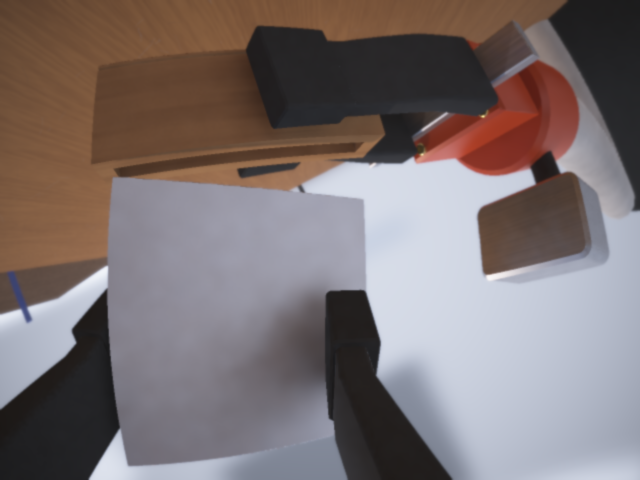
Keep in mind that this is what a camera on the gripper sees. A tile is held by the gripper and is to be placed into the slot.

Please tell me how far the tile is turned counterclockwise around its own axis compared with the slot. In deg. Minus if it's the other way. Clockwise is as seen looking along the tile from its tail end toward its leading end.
-11

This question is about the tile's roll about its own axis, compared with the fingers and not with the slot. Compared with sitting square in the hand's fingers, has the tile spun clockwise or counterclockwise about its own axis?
clockwise

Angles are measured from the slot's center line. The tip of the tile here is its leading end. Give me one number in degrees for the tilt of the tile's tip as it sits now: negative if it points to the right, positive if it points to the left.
-10°

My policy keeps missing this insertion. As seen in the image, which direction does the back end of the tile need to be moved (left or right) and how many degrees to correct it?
Right, 10 degrees

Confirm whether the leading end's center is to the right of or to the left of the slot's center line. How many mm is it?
0.2 mm left

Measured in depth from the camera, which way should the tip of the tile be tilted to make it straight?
Away from the camera

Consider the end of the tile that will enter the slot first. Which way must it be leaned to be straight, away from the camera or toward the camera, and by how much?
Away from the camera, 4°
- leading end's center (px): (247, 190)
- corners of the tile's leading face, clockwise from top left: (112, 176), (364, 198), (351, 203), (115, 183)
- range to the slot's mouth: 8.7 cm
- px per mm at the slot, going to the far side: 1.6
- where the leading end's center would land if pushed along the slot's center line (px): (242, 156)
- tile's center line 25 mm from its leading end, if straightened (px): (266, 293)
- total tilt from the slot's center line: 11 degrees
